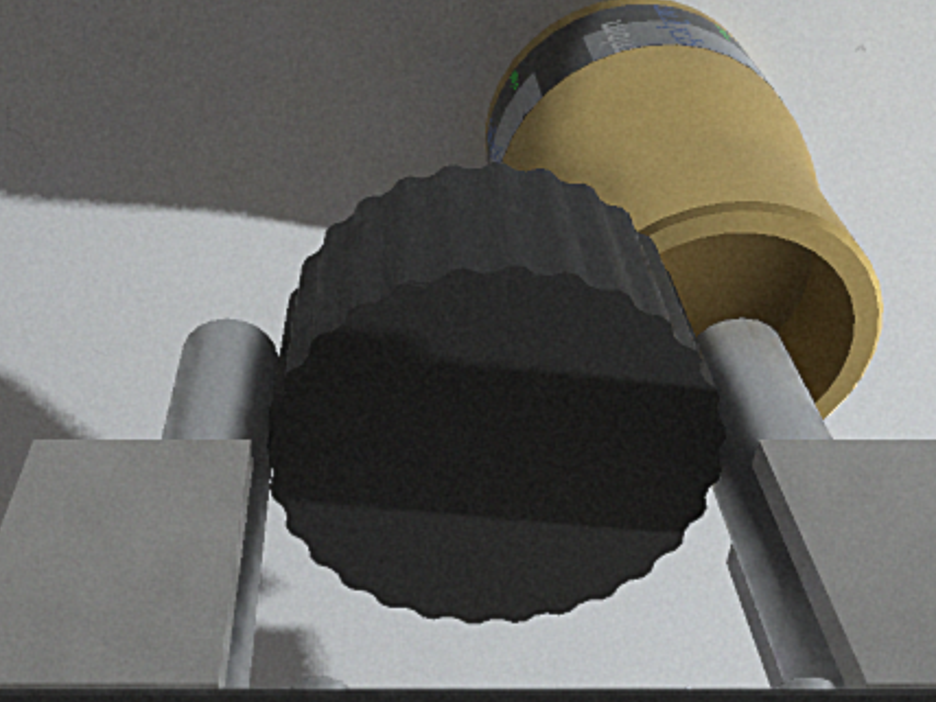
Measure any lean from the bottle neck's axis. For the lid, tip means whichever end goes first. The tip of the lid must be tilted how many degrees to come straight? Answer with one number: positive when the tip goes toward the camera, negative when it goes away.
+3°
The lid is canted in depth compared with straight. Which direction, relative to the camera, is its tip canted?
Away from the camera
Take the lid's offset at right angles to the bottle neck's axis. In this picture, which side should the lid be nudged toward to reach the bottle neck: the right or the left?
It should be nudged toward the right.
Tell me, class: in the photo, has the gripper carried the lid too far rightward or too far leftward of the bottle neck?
It has carried it too far leftward.
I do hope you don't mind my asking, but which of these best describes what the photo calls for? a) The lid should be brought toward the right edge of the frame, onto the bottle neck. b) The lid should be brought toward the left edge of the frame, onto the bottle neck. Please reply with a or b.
a
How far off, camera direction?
15.4 mm too close to the camera.
